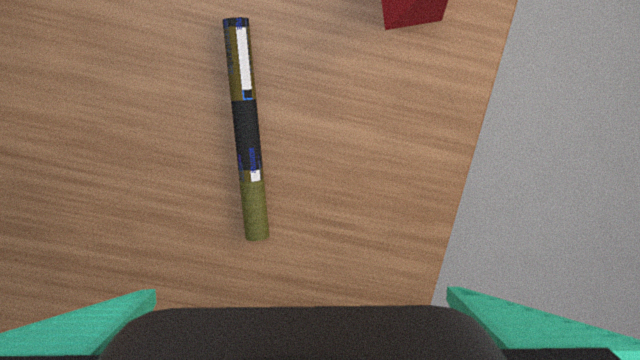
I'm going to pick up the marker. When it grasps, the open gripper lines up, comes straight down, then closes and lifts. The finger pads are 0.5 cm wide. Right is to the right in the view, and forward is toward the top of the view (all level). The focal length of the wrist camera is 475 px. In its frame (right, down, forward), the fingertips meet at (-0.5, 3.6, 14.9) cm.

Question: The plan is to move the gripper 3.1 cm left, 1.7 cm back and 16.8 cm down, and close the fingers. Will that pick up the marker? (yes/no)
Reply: yes

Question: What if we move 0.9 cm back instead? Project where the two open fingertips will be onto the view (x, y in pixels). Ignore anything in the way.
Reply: (157, 321) and (445, 318)

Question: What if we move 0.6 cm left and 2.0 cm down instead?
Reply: (156, 270) and (414, 268)
